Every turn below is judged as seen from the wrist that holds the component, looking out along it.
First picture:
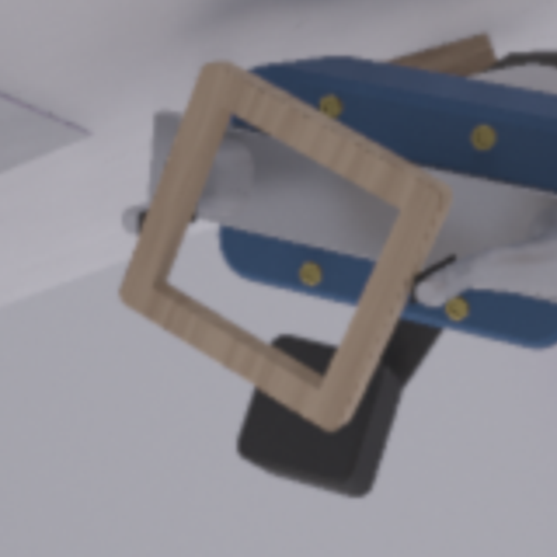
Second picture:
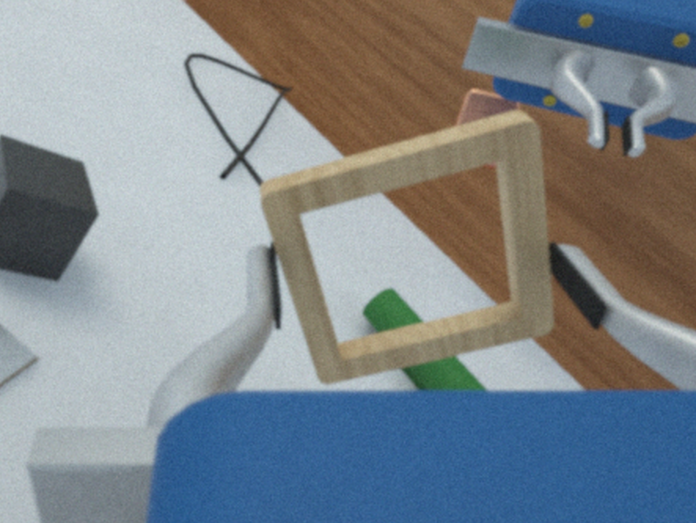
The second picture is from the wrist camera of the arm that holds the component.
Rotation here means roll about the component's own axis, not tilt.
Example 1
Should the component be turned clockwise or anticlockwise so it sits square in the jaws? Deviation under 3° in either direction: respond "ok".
clockwise
